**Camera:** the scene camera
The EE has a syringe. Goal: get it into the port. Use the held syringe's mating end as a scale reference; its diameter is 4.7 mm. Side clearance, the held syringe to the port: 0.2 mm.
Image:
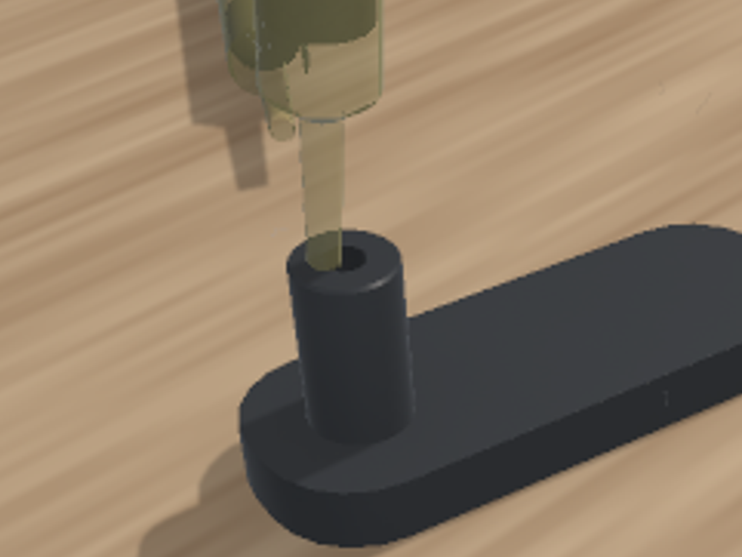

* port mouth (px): (344,258)
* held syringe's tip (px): (324,260)
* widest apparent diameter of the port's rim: 47 px
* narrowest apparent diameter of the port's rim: 25 px
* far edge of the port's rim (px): (342,246)
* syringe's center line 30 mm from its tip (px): (318,12)
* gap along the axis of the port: 0 mm
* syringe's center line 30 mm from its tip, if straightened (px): (293,4)
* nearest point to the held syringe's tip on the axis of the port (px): (343,256)
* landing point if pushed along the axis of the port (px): (324,262)
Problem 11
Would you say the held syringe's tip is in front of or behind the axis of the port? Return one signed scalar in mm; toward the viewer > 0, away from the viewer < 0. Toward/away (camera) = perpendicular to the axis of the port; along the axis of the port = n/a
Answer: 0
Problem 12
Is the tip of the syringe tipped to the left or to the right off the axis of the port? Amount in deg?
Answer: left, 4.5°
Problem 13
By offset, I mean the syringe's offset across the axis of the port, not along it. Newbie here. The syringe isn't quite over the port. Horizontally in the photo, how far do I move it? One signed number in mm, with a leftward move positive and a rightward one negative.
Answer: -2 mm
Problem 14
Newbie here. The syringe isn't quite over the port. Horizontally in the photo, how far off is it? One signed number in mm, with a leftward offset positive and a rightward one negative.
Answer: +2 mm
